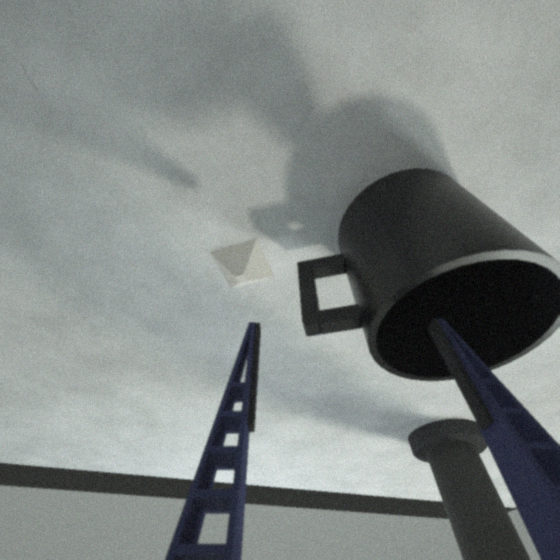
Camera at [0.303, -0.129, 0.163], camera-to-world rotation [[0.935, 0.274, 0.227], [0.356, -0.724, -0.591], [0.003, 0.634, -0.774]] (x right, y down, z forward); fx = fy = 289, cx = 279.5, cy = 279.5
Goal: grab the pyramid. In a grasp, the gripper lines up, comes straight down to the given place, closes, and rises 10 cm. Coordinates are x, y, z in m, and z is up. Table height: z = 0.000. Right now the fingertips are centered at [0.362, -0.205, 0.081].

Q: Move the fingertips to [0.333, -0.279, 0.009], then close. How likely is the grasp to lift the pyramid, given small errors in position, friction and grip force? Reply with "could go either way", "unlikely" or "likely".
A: unlikely

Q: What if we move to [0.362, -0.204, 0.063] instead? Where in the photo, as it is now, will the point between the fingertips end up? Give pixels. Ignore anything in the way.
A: [339, 293]

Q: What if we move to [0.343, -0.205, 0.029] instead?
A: [297, 245]

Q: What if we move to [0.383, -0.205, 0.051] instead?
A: [371, 291]

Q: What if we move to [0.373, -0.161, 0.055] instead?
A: [411, 215]

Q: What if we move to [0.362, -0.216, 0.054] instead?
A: [325, 298]

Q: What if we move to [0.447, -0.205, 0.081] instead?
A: [498, 366]
